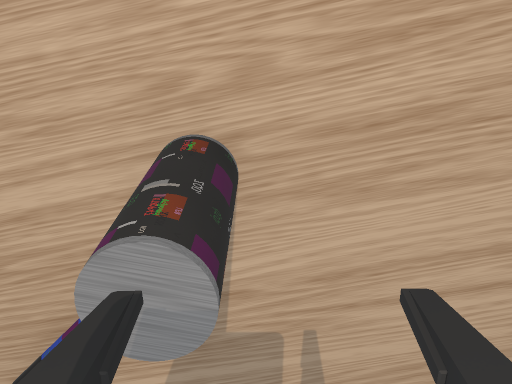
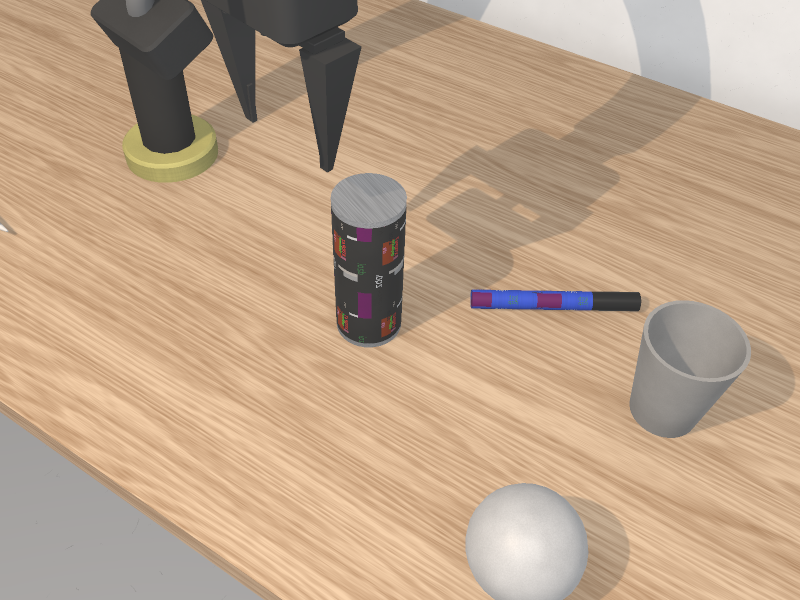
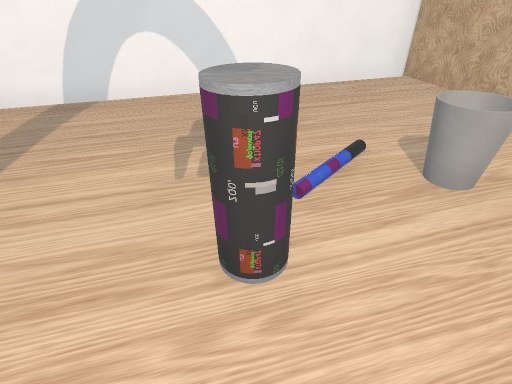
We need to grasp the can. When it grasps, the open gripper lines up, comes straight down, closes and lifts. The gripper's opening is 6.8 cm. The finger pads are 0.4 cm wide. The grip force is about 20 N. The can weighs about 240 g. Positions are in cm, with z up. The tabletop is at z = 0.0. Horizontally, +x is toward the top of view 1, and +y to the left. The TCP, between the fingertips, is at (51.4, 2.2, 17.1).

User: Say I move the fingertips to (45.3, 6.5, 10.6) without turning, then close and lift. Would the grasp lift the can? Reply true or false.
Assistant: false

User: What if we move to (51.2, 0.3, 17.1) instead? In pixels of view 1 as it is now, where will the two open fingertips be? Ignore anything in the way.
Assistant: (214, 301) and (471, 299)

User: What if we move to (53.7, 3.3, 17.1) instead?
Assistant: (92, 217) and (368, 214)

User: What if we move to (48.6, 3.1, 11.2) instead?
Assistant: (163, 265) and (330, 263)

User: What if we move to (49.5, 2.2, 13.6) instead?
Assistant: (172, 281) and (366, 279)

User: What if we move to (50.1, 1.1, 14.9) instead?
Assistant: (197, 287) and (412, 285)
